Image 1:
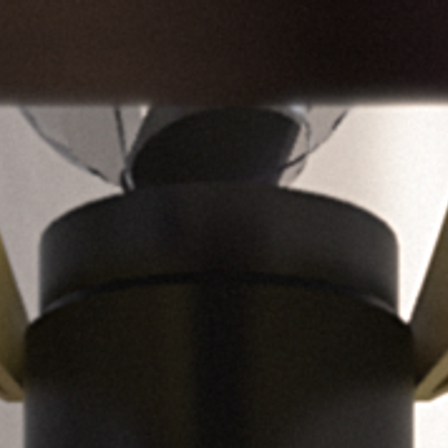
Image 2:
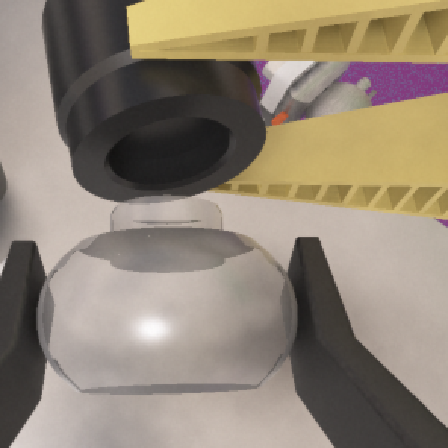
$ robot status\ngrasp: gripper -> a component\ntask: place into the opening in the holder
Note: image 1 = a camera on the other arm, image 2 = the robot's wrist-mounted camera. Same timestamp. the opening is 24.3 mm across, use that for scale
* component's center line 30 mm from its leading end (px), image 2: (169, 372)
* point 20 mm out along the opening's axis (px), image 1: (218, 73)
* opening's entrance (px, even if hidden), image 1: (218, 255)
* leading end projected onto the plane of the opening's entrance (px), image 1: (220, 264)
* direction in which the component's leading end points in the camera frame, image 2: [-0.02, -0.99, 0.16]
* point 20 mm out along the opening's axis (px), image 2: (192, 251)
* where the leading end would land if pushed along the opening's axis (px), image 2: (155, 160)

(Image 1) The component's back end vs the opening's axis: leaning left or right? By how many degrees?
left, 9.3 degrees

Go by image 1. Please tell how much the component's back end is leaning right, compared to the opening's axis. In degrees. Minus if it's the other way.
-9.3

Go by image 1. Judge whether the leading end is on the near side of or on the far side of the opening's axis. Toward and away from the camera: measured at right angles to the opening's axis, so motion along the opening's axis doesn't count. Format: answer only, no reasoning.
far side

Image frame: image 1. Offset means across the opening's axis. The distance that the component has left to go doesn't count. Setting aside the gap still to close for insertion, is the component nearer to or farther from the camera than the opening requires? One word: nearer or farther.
farther
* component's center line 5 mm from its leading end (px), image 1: (212, 126)

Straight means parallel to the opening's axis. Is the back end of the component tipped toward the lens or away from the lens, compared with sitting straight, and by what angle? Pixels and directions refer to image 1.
Away from the lens, 10.5°

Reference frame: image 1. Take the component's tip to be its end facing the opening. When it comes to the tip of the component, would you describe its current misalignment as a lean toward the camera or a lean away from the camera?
Toward
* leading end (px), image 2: (166, 211)
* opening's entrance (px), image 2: (170, 157)
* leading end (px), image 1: (220, 165)

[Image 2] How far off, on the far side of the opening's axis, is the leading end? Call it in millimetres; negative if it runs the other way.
-0.4

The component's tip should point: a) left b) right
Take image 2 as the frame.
a

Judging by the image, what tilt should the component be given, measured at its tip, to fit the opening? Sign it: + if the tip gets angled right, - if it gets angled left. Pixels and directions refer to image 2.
-11.1°
